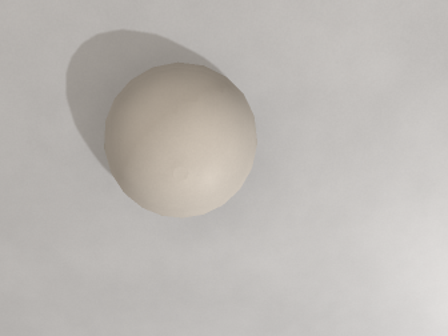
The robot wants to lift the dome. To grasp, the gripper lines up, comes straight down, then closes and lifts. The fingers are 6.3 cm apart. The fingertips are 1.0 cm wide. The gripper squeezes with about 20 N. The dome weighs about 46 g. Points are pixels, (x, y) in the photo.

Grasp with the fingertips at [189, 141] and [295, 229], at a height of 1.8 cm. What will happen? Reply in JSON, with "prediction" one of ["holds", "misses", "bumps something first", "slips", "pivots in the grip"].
{"prediction": "bumps something first"}
